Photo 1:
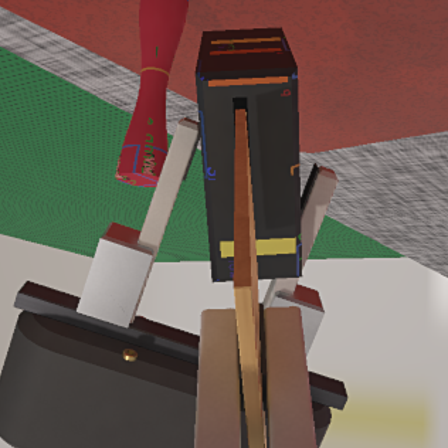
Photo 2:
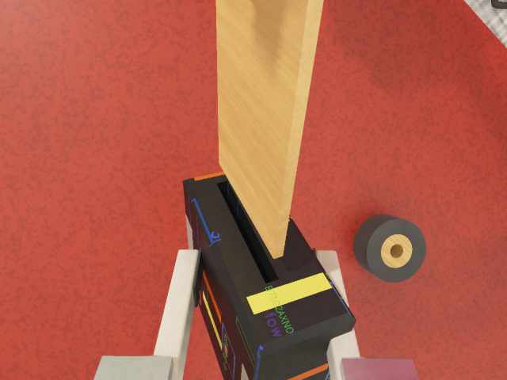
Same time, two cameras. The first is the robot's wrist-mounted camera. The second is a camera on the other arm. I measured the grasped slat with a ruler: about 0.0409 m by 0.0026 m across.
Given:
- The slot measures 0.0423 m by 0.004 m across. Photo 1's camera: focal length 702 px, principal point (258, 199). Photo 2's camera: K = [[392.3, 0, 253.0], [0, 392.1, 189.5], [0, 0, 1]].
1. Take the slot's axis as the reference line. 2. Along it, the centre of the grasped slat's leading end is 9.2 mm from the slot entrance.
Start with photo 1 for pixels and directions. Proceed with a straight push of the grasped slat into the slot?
Yes. It's lined up and straight, so push it straight in.
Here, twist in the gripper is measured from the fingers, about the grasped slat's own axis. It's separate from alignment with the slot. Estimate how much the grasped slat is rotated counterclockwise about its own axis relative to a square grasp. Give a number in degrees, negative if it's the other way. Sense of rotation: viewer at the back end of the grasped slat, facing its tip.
3
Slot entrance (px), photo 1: (243, 168)
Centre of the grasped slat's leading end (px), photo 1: (246, 180)
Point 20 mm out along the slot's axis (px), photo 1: (245, 195)
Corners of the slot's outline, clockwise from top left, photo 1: (232, 97), (247, 96), (254, 233), (240, 234)
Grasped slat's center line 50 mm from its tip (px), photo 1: (248, 268)
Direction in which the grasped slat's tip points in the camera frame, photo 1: [-0.03, -0.40, 0.92]
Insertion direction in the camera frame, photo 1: [-0.04, -0.40, 0.92]
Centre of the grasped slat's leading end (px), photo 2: (247, 204)
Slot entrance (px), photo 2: (244, 225)
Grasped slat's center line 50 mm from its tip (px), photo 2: (255, 31)
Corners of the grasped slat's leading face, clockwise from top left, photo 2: (218, 163), (226, 161), (282, 256), (273, 259)
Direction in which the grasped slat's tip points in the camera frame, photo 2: [-0.05, 0.73, 0.68]
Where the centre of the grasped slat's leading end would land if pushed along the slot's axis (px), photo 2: (245, 225)
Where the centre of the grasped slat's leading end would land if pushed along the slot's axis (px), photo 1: (245, 168)
